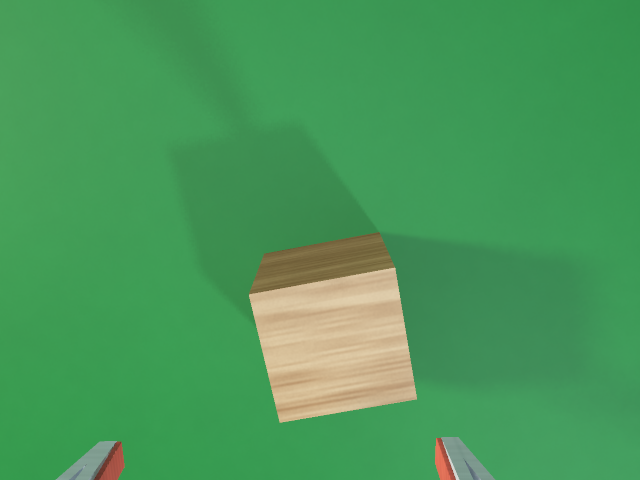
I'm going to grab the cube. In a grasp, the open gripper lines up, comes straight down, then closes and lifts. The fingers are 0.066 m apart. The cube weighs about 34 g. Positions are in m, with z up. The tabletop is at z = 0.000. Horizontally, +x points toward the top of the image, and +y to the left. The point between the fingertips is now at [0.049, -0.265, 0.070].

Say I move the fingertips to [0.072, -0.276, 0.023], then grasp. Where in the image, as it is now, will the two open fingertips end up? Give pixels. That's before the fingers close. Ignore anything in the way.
[211, 277] and [442, 274]

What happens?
It's held firmly, and lifts cleanly.
